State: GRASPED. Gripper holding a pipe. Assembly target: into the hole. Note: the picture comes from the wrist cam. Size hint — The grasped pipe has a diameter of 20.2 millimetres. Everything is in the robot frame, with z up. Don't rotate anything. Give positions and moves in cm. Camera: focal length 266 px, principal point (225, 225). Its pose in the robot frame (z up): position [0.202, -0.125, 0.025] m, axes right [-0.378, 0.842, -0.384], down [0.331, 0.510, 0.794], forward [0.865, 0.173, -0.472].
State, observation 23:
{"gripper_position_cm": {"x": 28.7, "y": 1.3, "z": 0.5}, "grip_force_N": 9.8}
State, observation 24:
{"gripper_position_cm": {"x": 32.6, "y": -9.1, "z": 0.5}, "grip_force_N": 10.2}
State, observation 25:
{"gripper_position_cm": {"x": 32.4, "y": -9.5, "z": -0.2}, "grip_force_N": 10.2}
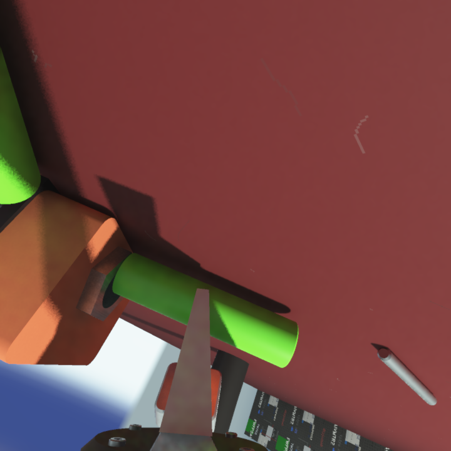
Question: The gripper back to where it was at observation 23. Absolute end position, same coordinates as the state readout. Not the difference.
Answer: {"x": 28.7, "y": 1.3, "z": 0.5}
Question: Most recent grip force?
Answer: 10.2 N
